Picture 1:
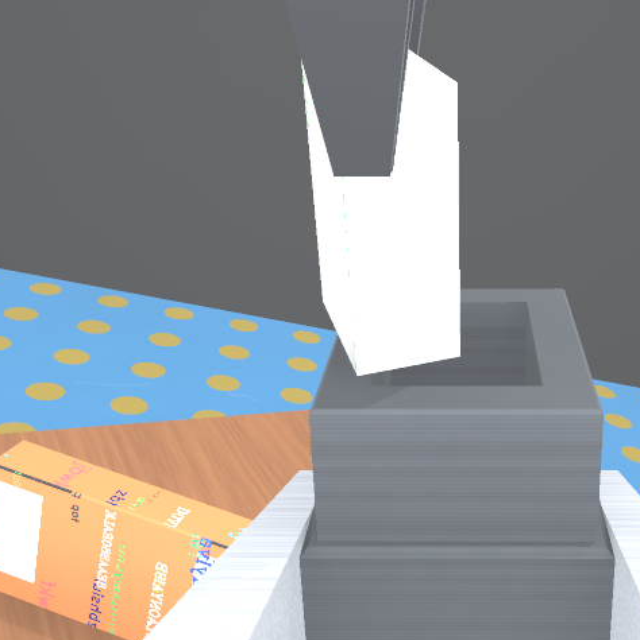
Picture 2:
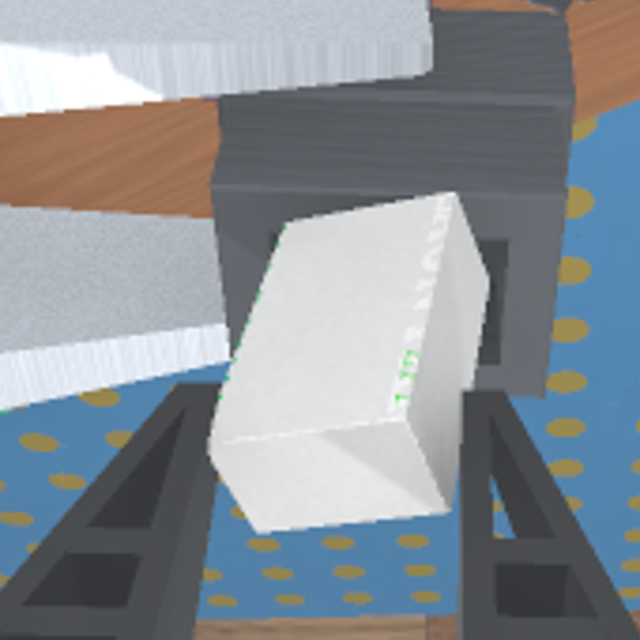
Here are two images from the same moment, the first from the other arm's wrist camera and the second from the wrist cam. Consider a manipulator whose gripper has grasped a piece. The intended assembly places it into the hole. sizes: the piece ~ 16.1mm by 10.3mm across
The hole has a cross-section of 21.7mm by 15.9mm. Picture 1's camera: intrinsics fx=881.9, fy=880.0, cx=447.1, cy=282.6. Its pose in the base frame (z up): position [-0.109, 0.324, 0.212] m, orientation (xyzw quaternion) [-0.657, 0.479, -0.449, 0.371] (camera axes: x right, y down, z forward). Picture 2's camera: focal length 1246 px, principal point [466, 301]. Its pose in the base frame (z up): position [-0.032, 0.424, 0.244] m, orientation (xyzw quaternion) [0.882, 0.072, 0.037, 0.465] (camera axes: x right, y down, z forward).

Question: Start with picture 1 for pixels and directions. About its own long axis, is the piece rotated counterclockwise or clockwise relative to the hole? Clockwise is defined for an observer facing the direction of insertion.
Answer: Counterclockwise
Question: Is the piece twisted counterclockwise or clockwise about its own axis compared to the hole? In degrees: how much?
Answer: Counterclockwise, 20°
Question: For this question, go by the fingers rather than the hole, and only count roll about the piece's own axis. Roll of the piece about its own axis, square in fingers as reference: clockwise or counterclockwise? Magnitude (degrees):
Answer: Counterclockwise, 20°
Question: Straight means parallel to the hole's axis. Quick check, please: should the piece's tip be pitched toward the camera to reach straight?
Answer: Yes
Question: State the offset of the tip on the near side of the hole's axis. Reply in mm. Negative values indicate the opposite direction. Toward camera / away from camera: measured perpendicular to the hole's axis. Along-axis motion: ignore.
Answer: 0
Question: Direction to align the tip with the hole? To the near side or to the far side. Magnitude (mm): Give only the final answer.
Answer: 0 mm
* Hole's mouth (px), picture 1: [457, 339]
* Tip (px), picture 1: [387, 328]
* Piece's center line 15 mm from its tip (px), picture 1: [380, 192]
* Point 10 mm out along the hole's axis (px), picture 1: [456, 247]
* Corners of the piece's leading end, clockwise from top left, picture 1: [322, 302], [412, 287], [460, 357], [357, 377]
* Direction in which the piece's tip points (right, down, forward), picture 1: [0.02, 0.89, 0.45]
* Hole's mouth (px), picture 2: [389, 301]
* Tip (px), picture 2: [388, 251]
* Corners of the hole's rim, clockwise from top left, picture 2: [268, 232], [509, 239], [499, 365], [279, 359]
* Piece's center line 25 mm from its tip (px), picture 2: [332, 459]
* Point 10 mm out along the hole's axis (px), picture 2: [384, 376]
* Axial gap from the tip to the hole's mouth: 1 mm
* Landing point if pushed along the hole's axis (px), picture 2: [389, 242]
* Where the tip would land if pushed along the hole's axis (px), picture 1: [388, 339]
